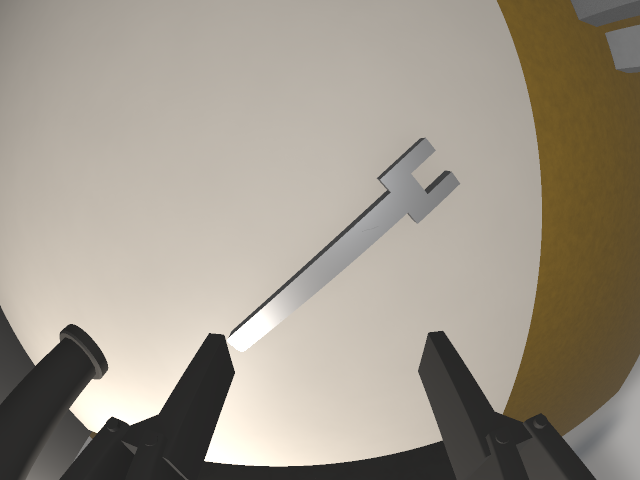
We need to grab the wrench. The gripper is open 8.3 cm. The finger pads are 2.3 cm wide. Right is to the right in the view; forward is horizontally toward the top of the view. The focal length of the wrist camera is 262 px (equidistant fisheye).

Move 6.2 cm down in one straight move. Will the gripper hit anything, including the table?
No.

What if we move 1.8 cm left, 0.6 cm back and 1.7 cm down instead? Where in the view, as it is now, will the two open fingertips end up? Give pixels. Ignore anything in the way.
(209, 338) and (375, 341)

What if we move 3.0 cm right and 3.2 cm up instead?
(290, 423) and (511, 393)

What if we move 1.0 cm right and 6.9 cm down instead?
(276, 283) and (403, 281)

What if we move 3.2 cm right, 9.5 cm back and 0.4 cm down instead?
(309, 450) and (430, 440)
